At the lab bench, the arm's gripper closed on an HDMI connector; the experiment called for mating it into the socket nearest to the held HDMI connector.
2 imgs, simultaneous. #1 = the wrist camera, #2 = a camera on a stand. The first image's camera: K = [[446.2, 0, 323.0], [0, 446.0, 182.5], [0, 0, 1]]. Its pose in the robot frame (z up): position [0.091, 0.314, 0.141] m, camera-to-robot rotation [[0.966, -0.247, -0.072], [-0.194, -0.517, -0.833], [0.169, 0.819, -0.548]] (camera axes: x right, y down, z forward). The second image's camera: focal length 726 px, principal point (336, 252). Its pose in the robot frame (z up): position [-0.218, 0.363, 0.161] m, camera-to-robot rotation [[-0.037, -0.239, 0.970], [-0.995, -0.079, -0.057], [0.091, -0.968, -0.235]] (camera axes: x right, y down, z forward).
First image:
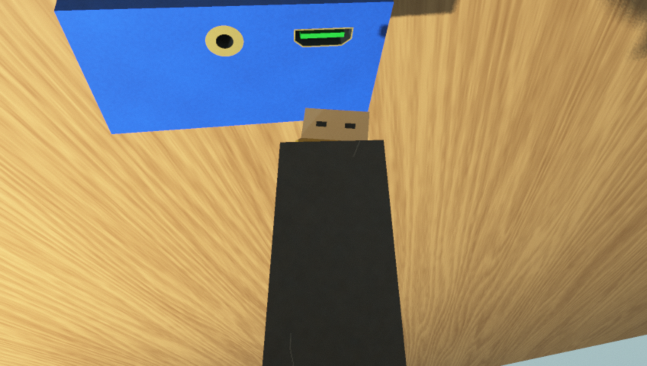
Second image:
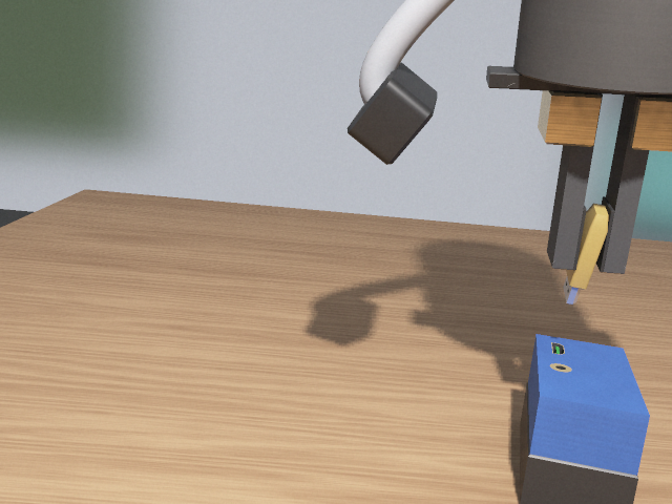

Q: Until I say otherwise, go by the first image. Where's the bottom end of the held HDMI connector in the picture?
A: (337, 115)

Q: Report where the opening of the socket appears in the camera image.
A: (323, 37)

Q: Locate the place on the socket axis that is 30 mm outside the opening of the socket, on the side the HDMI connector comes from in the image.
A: (346, 126)

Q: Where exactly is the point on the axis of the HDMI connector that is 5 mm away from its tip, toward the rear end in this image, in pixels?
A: (335, 133)

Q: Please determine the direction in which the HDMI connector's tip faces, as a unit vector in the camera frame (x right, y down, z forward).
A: [0.10, -0.88, 0.47]

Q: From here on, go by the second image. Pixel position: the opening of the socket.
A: (558, 348)

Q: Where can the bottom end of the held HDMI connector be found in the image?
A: (569, 296)

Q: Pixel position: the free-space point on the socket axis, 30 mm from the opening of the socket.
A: (568, 286)

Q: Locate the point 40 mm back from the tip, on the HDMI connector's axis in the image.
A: (597, 217)

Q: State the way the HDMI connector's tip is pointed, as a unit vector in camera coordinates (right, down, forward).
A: [-0.14, 0.86, 0.49]

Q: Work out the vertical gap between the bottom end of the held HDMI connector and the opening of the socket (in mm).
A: 26 mm

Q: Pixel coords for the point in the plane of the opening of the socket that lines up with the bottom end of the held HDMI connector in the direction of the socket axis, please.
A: (560, 349)

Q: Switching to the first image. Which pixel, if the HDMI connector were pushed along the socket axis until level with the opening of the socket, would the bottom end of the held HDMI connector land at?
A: (318, 40)

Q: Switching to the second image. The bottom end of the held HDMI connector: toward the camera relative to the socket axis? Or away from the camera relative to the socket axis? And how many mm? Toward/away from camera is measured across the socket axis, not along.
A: toward, 1 mm

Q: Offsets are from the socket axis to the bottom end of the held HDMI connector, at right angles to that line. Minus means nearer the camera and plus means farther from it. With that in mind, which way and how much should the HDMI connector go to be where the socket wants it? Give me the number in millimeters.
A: +1 mm

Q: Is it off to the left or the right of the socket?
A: right

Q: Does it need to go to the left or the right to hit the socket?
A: left

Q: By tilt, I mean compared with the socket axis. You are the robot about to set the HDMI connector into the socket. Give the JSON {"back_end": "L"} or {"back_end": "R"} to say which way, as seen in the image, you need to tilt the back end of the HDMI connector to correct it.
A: {"back_end": "L"}

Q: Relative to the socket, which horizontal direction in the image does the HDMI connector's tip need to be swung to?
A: Right

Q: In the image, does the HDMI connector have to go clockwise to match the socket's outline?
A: Yes.

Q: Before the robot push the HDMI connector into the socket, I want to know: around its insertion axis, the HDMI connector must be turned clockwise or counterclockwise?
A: Clockwise

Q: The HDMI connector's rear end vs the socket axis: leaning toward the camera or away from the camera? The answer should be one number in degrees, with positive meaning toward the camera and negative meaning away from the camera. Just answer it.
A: 14

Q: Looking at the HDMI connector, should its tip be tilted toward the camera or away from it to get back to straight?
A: toward

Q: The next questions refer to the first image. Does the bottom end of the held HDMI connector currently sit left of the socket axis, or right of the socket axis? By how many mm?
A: left, 1 mm

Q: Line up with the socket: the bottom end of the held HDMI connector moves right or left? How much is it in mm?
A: right, 1 mm
